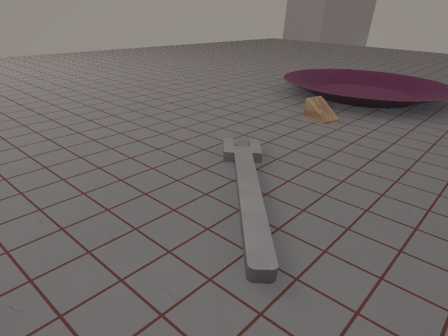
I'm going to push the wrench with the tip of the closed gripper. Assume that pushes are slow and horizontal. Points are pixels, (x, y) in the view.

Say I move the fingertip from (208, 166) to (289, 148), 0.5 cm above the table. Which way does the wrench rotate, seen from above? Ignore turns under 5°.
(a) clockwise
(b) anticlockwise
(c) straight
a
